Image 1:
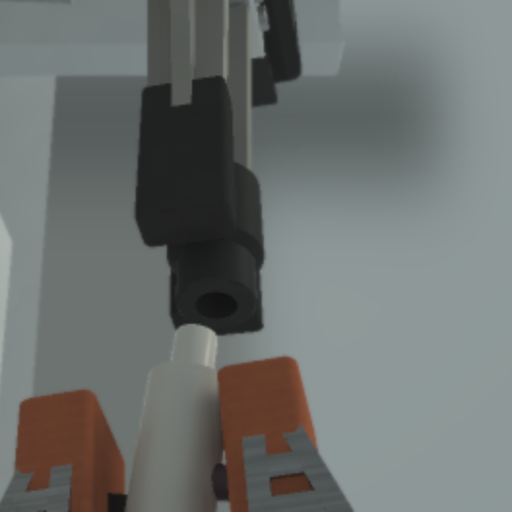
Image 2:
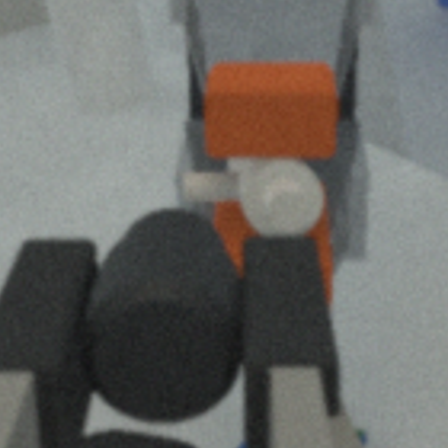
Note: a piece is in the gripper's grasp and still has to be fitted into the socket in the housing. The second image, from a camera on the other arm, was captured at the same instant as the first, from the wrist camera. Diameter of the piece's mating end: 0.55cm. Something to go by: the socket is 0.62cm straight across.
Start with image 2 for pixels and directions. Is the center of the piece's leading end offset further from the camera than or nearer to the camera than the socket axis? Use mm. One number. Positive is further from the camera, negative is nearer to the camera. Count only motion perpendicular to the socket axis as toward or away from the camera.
0.1

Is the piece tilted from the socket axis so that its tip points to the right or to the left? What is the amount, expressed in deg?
Right, 4 degrees

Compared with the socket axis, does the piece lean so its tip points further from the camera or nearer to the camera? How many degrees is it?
Nearer, 9 degrees
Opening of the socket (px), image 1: (216, 305)
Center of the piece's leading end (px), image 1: (196, 335)
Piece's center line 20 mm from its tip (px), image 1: (173, 491)
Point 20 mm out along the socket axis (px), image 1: (218, 431)
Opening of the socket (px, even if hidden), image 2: (173, 257)
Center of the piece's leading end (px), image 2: (289, 210)
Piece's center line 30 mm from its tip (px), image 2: (264, 169)
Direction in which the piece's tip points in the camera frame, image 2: [0.09, 0.21, -0.97]
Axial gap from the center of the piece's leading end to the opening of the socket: 14.5 mm
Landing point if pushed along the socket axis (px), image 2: (295, 256)
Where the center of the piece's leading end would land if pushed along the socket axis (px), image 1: (196, 246)

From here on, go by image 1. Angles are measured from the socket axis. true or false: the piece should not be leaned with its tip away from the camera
false
